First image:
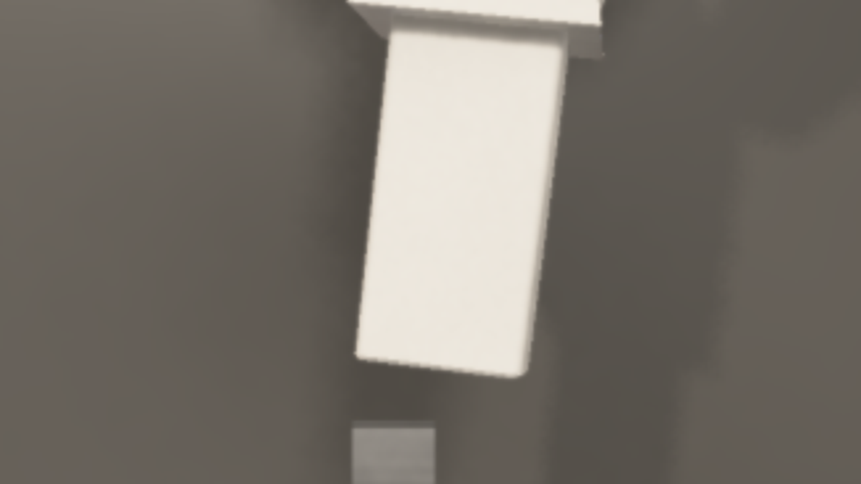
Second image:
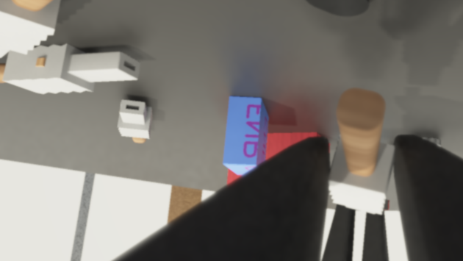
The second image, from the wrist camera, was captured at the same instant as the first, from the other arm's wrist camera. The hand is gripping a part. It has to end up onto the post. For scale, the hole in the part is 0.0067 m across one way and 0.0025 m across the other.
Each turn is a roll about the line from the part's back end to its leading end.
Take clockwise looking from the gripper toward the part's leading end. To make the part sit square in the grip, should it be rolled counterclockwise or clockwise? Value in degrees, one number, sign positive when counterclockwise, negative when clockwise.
15

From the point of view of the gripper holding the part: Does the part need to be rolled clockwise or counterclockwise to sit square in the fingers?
counterclockwise
